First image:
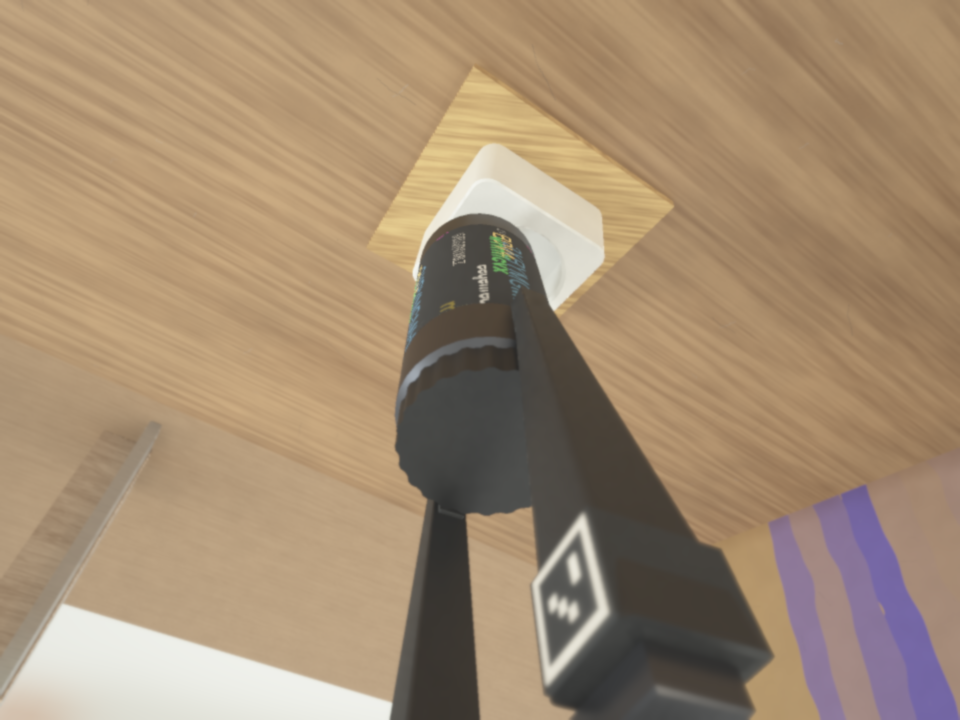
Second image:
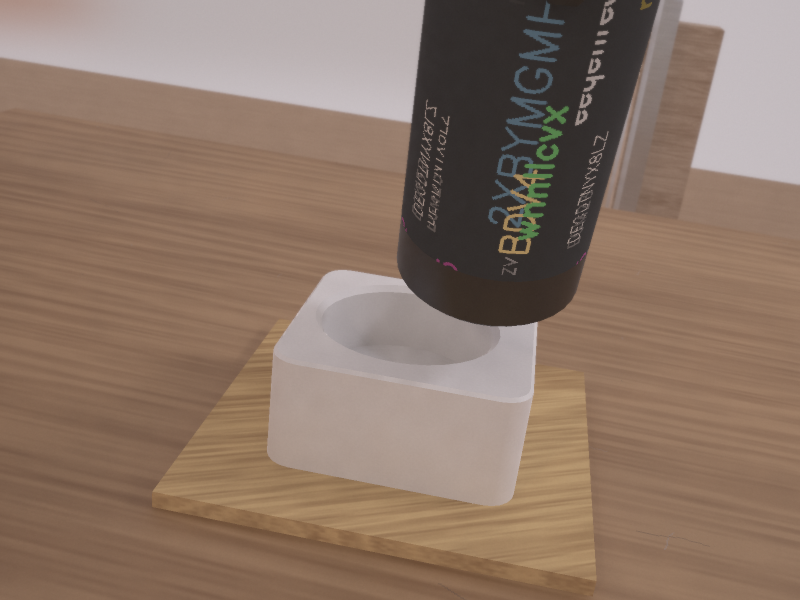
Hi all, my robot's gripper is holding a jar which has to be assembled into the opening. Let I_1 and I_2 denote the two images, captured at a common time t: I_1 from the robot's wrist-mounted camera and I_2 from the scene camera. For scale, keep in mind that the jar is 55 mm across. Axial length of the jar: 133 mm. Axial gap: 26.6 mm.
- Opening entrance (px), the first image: x=507, y=273
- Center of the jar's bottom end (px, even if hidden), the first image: x=477, y=269
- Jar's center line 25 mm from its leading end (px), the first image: x=478, y=290
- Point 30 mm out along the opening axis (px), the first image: x=503, y=310
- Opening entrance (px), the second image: x=408, y=321
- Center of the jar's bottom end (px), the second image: x=486, y=269
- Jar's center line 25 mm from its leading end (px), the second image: x=499, y=201
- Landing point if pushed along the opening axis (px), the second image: x=473, y=348
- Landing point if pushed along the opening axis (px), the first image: x=483, y=237
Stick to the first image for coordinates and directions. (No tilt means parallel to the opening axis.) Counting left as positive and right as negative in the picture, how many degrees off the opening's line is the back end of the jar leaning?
-6°
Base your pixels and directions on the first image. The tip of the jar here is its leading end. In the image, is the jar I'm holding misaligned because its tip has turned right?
No
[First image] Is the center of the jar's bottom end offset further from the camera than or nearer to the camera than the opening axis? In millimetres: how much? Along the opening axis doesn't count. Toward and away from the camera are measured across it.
20.4 mm nearer
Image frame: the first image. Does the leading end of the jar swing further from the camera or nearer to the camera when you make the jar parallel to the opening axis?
Nearer
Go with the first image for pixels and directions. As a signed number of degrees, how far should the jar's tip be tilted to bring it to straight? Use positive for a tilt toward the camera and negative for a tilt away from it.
+16°
